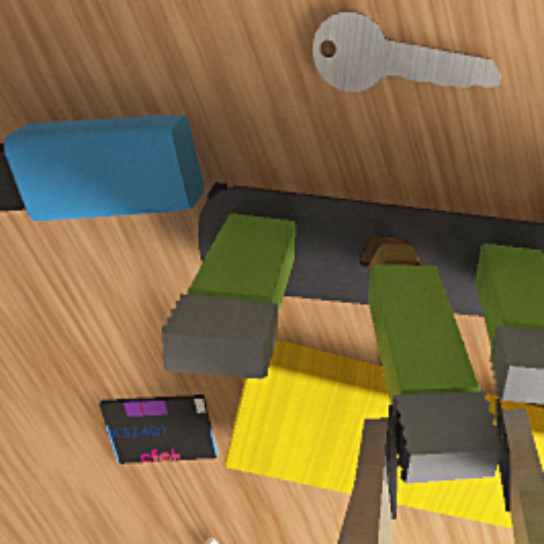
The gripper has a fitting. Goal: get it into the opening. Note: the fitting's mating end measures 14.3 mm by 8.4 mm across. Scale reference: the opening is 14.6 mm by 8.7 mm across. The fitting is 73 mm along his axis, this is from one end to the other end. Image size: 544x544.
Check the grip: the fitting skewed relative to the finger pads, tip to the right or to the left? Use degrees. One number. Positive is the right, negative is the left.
-10
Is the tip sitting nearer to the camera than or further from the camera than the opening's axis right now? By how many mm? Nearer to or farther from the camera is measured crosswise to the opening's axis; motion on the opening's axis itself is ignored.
0 mm
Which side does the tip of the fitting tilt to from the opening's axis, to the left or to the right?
left
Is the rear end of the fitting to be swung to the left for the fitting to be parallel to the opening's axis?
yes
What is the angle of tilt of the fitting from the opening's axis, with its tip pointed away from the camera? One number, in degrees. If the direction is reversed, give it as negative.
-11
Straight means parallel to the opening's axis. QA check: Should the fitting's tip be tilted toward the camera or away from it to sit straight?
The tip should be tilted 11° away from the camera.
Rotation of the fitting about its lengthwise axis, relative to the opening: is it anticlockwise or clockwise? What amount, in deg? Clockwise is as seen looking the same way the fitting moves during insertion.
1° anticlockwise
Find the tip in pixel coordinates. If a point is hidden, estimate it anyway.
[394, 257]
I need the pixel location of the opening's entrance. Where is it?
[388, 252]
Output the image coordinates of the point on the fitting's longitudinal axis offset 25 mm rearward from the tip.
[411, 314]
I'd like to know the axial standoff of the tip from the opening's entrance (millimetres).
2
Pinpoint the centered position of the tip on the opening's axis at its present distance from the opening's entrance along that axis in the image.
[388, 255]
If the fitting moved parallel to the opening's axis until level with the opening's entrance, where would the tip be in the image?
[394, 254]
